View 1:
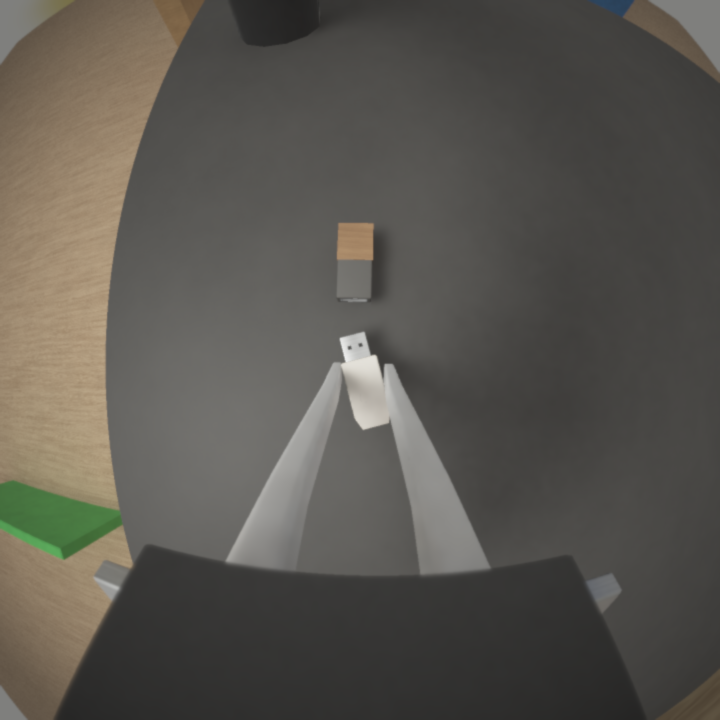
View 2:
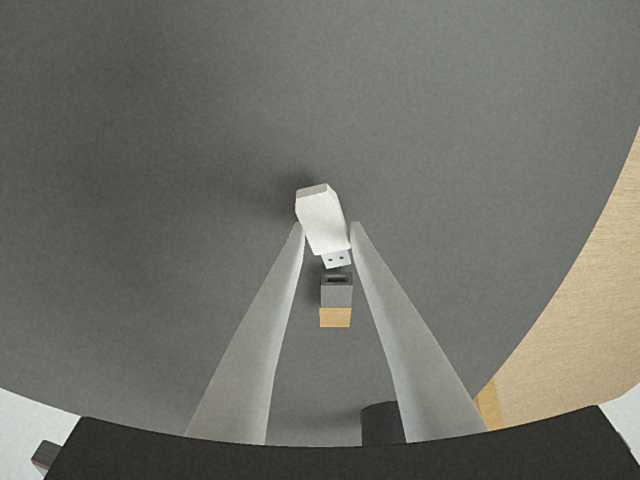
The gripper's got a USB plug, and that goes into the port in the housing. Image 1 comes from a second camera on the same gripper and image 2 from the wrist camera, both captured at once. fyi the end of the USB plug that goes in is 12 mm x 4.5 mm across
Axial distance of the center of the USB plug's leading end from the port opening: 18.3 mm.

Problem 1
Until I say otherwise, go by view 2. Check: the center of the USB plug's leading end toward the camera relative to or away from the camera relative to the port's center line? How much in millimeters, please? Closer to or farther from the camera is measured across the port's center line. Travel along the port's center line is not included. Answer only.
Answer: Toward, 5.2 mm

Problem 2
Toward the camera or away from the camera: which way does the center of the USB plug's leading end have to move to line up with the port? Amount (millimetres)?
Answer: Away, 5.2 mm

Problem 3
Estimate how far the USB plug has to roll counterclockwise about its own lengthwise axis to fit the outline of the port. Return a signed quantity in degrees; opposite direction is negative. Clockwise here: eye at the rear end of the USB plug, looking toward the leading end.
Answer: -1

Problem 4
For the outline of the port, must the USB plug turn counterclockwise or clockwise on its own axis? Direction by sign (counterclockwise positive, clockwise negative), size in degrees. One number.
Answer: -1

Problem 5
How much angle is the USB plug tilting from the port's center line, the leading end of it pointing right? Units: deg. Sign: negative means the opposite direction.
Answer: 16

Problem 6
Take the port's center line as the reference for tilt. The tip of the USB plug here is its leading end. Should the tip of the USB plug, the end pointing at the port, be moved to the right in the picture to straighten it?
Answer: No

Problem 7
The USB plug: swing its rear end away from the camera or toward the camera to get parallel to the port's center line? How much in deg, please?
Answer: Away, 1°
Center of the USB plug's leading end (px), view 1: (352, 335)
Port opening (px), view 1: (353, 300)
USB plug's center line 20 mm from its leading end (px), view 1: (362, 376)
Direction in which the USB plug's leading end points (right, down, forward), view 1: [-0.25, -0.97, 0.05]
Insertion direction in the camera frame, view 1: [0.02, -1.00, 0.05]
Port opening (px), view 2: (336, 278)
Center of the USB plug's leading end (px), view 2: (338, 263)
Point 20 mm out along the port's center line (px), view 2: (338, 252)
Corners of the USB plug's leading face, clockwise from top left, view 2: (326, 261), (350, 257), (351, 264), (326, 268)
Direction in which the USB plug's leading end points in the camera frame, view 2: [0.28, 0.70, 0.66]
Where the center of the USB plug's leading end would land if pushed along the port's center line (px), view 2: (337, 286)
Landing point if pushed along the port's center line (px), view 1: (353, 297)

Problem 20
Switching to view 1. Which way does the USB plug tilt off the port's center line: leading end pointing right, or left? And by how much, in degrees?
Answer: Left, 16°

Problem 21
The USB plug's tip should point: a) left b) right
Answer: b
